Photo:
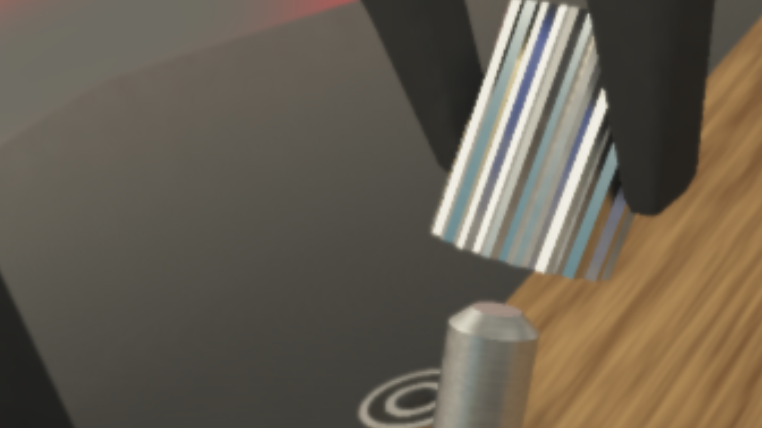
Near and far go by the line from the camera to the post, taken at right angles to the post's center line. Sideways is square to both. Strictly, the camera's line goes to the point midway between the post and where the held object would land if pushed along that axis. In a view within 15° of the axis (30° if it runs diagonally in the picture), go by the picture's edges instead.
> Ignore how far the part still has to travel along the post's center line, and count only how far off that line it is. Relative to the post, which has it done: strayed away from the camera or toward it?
away

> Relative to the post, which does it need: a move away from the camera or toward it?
toward

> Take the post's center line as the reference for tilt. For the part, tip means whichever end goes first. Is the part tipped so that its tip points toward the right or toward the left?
Its tip points toward the left.

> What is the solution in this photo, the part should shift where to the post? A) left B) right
A

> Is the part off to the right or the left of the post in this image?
The right
